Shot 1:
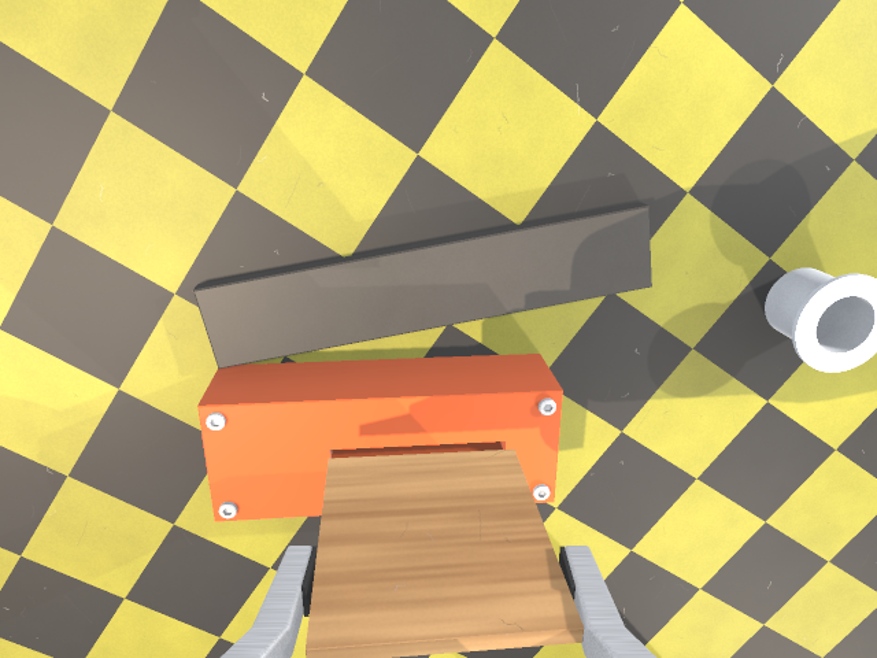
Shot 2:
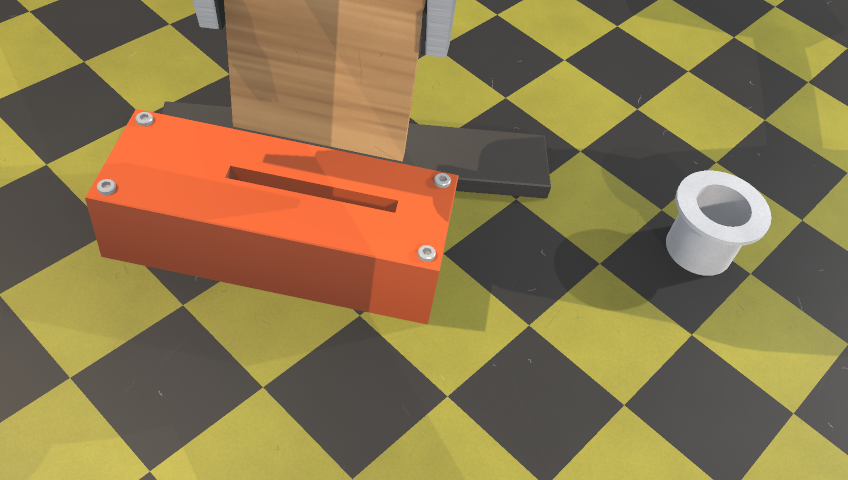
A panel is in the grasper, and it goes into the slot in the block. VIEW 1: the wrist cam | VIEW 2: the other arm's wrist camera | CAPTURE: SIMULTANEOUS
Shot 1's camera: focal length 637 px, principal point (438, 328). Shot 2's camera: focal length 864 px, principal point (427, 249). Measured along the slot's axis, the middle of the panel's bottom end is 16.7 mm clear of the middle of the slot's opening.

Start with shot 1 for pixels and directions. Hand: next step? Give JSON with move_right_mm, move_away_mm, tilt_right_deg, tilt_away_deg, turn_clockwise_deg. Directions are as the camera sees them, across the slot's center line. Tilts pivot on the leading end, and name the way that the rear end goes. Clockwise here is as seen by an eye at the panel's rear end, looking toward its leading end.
{"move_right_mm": -1.0, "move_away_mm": 8.0, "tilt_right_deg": 0, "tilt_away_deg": 0, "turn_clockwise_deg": 0}
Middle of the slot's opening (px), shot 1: (418, 453)
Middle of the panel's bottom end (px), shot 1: (422, 459)
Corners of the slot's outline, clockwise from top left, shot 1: (329, 449), (505, 441), (505, 456), (330, 465)
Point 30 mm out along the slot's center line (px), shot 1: (425, 505)
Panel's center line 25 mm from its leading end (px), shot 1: (429, 506)
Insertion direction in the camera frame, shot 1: [-0.10, -0.35, 0.93]
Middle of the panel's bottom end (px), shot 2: (319, 140)
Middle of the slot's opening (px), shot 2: (312, 189)
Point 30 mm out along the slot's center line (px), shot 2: (313, 127)
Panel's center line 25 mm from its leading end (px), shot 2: (321, 84)
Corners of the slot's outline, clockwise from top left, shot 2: (230, 165), (398, 200), (395, 212), (224, 177)
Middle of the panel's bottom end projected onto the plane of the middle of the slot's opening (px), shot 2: (318, 173)
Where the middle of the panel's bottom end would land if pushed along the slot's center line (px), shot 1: (419, 432)
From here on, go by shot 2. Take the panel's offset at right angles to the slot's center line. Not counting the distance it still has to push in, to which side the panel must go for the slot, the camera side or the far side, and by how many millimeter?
To the camera side, 7.8 mm.
